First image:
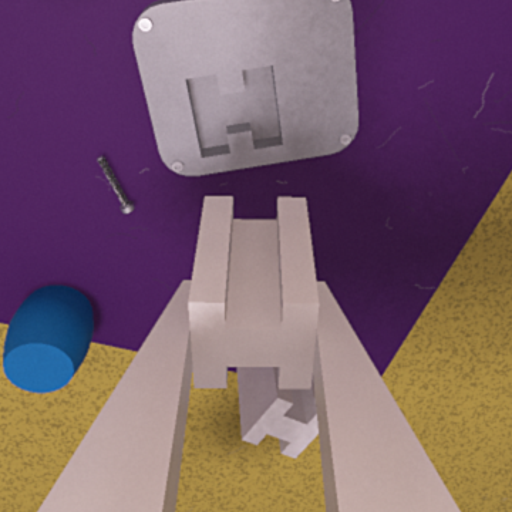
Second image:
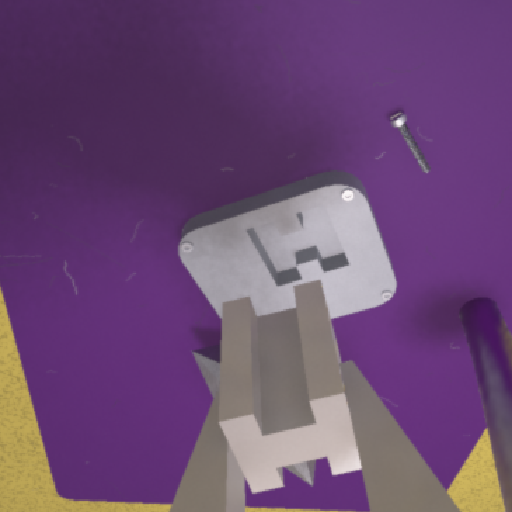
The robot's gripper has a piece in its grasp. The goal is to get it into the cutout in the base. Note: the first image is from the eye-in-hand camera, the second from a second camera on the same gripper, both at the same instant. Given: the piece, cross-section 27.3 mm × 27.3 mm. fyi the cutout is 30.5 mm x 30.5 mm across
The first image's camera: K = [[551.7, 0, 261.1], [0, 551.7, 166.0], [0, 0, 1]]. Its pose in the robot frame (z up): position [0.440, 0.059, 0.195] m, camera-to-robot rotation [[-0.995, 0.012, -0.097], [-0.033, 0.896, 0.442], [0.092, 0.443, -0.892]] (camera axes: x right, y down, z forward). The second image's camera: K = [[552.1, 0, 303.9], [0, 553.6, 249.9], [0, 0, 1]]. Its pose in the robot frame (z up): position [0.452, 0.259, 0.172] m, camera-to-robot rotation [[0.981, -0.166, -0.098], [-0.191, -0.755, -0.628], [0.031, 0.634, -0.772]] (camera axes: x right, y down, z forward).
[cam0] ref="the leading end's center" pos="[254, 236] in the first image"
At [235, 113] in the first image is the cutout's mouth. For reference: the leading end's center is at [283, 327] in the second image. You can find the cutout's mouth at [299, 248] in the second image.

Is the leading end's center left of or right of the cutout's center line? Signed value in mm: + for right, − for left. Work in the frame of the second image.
-6
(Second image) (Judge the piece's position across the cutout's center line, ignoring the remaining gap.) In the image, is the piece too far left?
Yes
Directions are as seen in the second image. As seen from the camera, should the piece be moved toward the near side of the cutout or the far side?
far
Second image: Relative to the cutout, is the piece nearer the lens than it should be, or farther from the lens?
Nearer
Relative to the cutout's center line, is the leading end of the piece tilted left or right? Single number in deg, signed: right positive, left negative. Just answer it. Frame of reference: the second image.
-4
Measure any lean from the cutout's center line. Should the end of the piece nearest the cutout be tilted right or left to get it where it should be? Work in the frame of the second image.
right
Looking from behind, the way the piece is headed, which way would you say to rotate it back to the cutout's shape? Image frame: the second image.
Counterclockwise.
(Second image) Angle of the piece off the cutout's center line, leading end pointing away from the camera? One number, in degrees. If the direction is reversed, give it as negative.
5
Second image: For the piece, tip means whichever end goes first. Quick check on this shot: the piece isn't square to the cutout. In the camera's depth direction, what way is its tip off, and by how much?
Away from the camera, 5°
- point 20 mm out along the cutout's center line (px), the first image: [239, 135]
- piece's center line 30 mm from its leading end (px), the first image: [253, 315]
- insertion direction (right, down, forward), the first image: [-0.09, -0.44, 0.89]
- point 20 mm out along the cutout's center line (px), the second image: [300, 284]
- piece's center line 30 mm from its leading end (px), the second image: [292, 412]
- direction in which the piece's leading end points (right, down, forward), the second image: [-0.10, -0.56, 0.82]
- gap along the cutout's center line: 55 mm
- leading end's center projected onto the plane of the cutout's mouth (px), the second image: [283, 214]
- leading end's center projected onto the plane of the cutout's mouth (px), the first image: [242, 154]
